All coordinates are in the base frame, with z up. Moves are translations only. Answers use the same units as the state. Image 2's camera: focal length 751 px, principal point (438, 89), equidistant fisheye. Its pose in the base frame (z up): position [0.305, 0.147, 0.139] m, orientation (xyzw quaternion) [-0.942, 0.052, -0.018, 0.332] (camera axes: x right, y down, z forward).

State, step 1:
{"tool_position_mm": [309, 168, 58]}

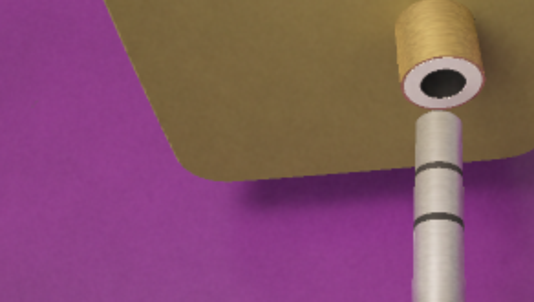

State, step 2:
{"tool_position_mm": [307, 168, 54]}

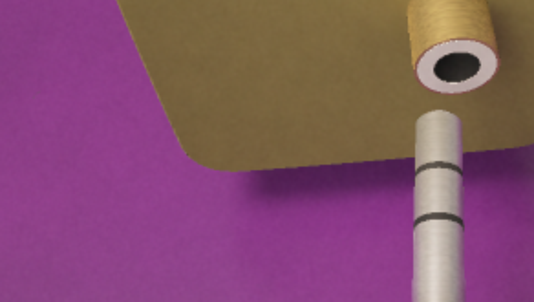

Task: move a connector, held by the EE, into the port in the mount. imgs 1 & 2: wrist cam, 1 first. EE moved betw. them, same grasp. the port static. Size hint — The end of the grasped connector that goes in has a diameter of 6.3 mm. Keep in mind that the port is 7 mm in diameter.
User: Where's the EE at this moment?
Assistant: [307, 168, 54]
